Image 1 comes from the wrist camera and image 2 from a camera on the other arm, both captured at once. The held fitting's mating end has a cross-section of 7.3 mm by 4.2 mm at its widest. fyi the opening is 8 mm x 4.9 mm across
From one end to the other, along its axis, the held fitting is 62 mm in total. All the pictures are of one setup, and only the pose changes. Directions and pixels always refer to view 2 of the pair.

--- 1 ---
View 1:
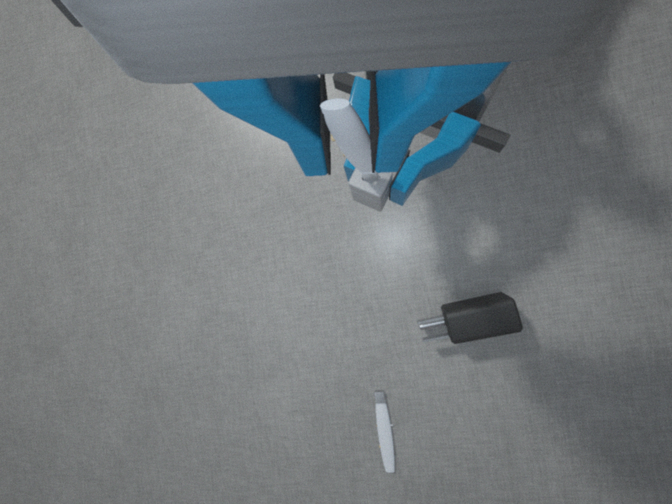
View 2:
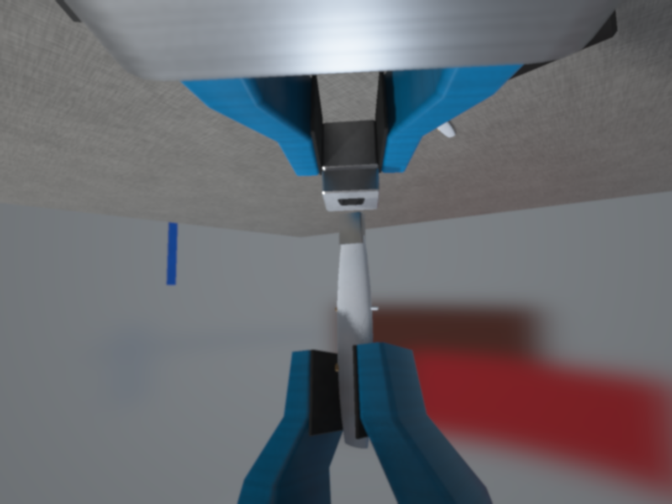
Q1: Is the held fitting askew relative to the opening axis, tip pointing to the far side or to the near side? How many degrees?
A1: 10° to the near side

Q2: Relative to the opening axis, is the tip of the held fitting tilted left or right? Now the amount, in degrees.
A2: 1° right
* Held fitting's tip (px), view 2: (352, 214)
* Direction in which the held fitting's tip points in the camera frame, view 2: [-0.01, -0.99, 0.12]

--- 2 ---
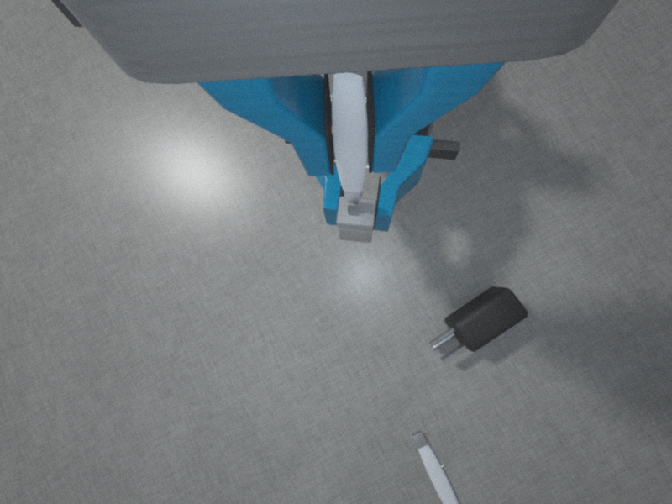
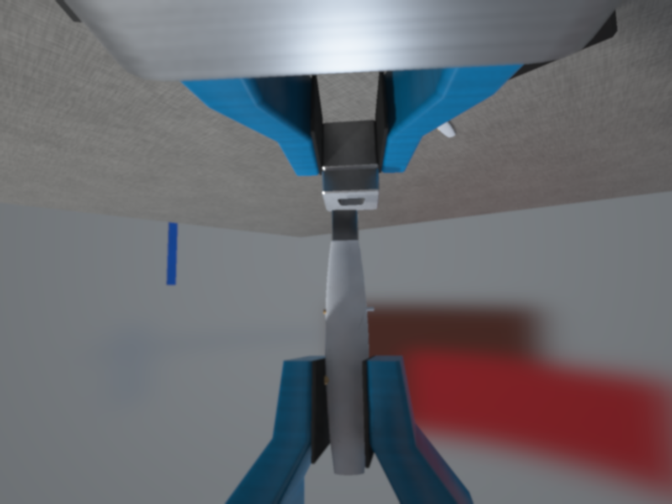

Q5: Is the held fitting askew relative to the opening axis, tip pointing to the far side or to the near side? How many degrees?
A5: 0°

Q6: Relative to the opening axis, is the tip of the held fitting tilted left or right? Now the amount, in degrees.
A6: 0°

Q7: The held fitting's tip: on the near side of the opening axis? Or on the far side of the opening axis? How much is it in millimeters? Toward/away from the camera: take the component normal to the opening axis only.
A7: 3.0 mm to the near side
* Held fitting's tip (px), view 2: (344, 212)
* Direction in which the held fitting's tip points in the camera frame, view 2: [-0.01, -0.96, 0.28]

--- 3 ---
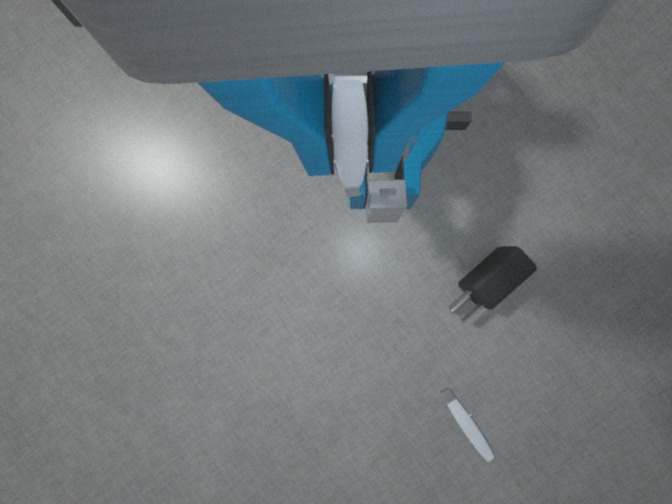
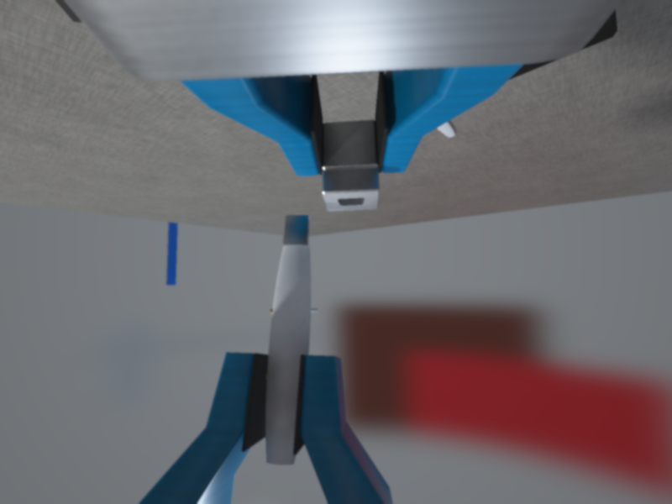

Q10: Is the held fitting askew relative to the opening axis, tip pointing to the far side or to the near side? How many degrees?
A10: 0°

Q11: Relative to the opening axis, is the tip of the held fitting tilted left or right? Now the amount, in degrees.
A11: 3° right

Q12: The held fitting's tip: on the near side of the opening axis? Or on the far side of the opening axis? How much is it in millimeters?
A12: 2.4 mm to the far side
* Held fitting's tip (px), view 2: (298, 217)
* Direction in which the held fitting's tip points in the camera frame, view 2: [0.03, -0.96, 0.28]
